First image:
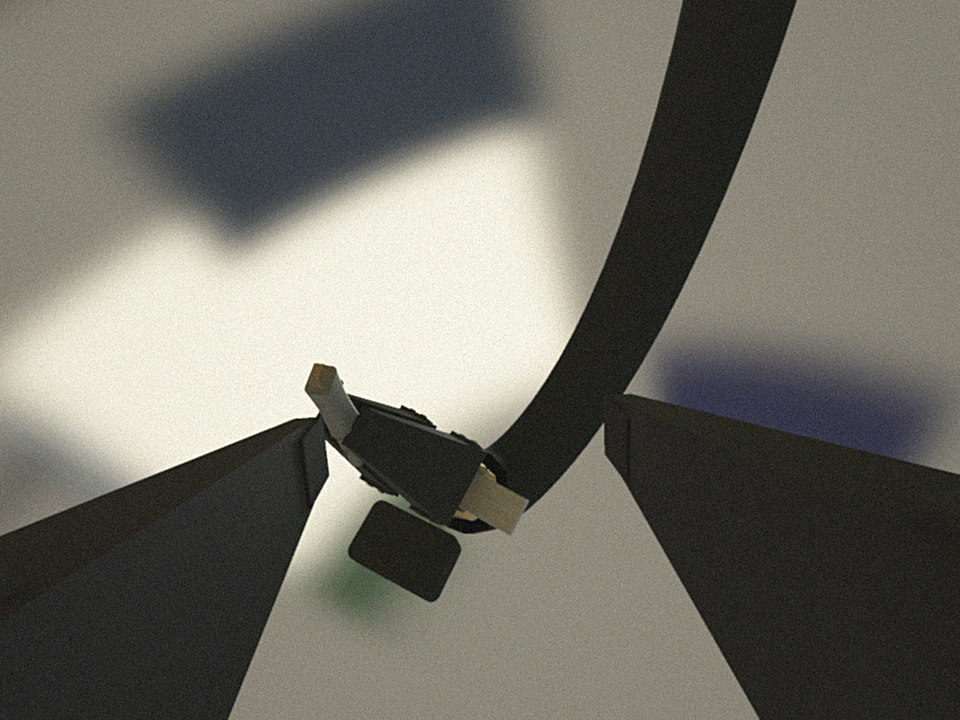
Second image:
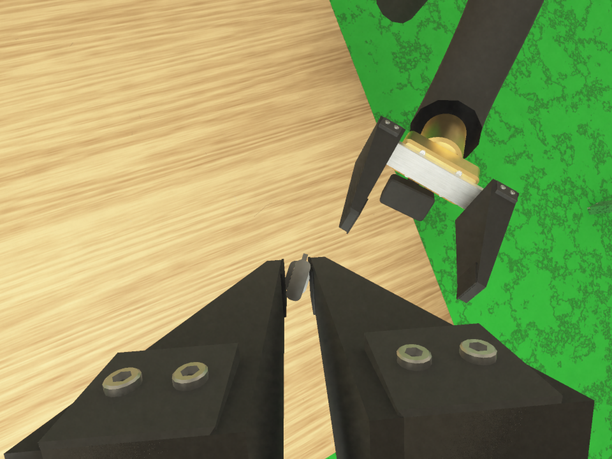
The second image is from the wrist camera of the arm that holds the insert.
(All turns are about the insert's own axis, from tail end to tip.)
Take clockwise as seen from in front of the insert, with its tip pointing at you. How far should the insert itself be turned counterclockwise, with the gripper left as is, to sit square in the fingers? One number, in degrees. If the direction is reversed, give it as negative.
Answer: -22
